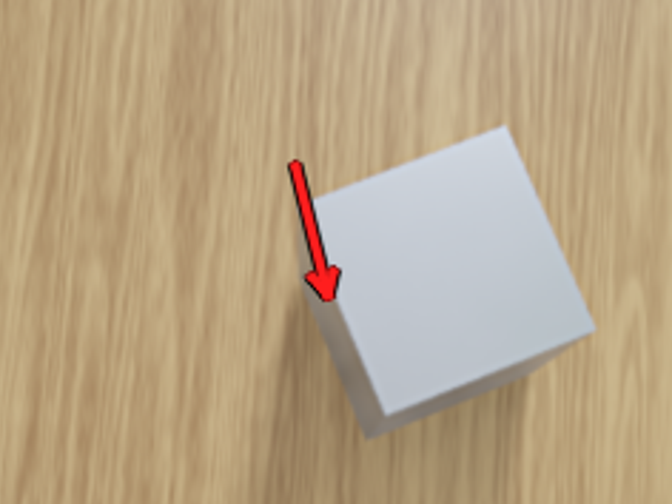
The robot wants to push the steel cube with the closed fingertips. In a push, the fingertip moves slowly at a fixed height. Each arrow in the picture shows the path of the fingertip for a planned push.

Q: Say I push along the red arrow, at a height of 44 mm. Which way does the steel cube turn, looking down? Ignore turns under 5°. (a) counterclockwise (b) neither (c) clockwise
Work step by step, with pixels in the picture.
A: The push goes from [295, 165] to [328, 295].
In the picture, it goes mostly down.
The center of mass is at [428, 300]. Projected to the push's height, it's at [435, 288].
The push's line passes left of the center of mass.
Pushing down, left of the center of mass, turns it counterclockwise.
Answer: a
